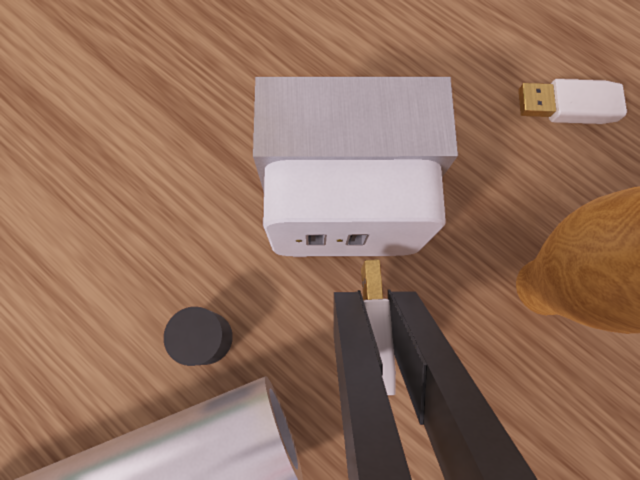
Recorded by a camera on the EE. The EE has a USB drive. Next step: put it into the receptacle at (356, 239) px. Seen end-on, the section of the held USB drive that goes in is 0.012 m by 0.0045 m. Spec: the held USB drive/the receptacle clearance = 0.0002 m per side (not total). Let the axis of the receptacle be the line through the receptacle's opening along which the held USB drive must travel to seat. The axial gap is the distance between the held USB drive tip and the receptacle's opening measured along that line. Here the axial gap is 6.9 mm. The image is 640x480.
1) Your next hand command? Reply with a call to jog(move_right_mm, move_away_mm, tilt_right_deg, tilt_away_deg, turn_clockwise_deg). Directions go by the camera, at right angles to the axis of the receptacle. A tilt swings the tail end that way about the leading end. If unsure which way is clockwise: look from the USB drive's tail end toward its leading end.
jog(-3.8, -3.5, -2, 1, 0)

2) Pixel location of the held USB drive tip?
x=369, y=264

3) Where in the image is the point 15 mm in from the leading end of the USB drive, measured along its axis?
x=373, y=313

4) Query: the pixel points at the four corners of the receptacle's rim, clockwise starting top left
x=350, y=234, x=367, y=234, x=362, y=244, x=347, y=244

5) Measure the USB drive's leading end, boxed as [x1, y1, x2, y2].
[360, 259, 379, 268]

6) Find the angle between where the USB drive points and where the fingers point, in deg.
61

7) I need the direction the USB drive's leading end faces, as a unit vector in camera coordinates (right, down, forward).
[-0.05, -0.96, 0.28]

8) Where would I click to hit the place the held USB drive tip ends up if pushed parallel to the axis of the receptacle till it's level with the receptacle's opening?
x=369, y=242
